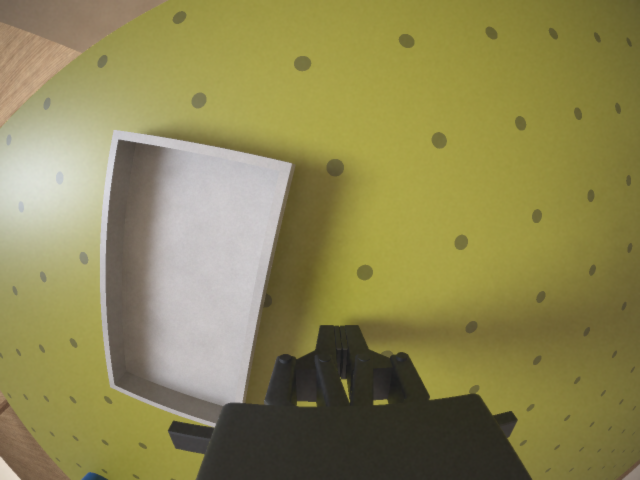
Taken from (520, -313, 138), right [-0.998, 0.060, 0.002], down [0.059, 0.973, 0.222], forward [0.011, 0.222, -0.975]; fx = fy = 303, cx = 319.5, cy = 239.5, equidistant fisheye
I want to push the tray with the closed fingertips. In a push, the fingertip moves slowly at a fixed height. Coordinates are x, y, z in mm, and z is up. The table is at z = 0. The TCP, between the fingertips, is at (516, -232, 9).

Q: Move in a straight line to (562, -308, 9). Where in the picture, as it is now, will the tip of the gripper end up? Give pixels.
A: (225, 190)

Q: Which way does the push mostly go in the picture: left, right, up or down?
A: up

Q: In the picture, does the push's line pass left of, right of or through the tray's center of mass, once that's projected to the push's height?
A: Right of it

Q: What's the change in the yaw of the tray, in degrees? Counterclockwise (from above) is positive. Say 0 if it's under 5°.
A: 23
